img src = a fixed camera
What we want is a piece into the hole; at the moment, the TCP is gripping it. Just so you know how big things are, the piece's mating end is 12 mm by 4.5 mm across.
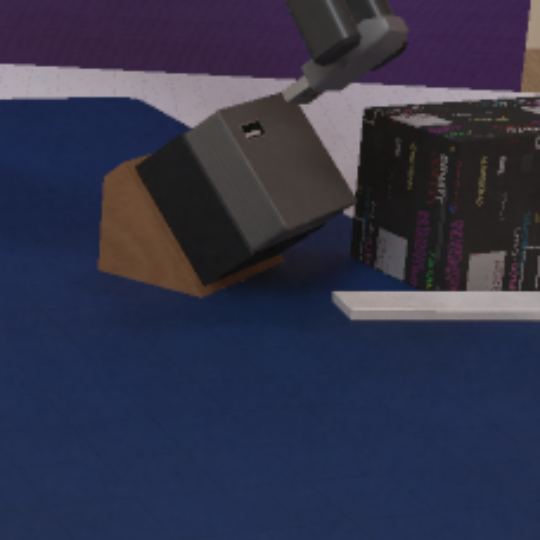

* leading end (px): (294, 98)
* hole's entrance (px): (253, 130)
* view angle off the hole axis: 60°
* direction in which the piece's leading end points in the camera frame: [-0.60, 0.51, 0.62]
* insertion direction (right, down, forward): [-0.63, 0.50, 0.59]
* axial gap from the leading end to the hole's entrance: 19.8 mm
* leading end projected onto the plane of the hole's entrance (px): (252, 128)
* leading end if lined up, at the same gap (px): (296, 100)
